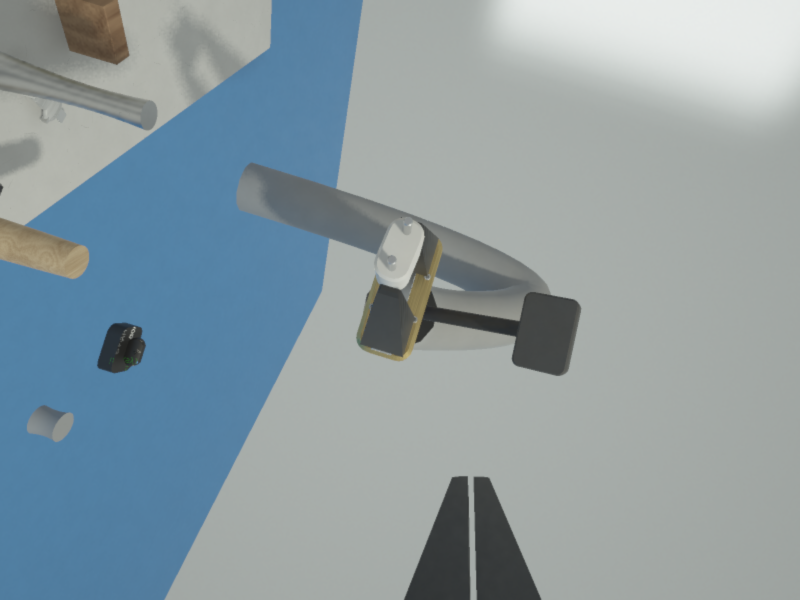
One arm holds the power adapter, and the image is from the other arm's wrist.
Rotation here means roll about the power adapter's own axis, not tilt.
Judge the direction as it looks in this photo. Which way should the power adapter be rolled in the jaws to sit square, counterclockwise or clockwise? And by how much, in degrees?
5.4° counterclockwise
